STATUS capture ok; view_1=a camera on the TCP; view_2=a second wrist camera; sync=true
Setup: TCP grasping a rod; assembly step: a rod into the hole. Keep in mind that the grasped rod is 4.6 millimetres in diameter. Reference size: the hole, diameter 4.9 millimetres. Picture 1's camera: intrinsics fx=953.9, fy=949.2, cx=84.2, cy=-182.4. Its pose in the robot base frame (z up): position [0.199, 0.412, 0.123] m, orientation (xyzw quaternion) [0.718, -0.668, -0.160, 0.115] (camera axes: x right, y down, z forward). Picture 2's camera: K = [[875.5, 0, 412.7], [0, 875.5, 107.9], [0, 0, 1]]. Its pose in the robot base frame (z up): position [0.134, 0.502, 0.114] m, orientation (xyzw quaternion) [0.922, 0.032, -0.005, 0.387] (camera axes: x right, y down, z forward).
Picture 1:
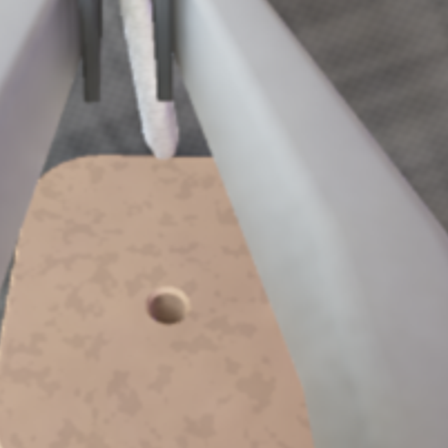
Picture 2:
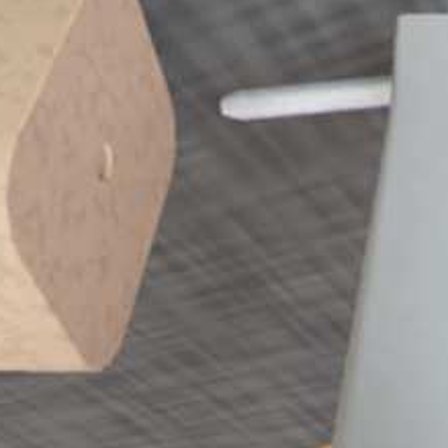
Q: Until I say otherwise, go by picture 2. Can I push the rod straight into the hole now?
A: No. Swing the rod's tail end 5 degrees toward the bottom of the picture and 6 degrees further from the camera, pivoting on its tip. Shift the rod 8.4 mm toward the bottom of the picture and 7.4 mm nearer to the camera. Then push it straight in.
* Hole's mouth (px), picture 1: [167, 305]
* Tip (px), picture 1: [164, 151]
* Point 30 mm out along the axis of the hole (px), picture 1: [166, 125]
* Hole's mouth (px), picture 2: [104, 162]
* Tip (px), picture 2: [224, 106]
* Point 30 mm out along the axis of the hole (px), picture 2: [305, 161]
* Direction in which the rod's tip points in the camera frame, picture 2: [-0.98, 0.09, 0.15]
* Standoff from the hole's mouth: 16.1 mm
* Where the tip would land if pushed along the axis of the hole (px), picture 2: [123, 107]
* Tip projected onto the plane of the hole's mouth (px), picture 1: [165, 239]
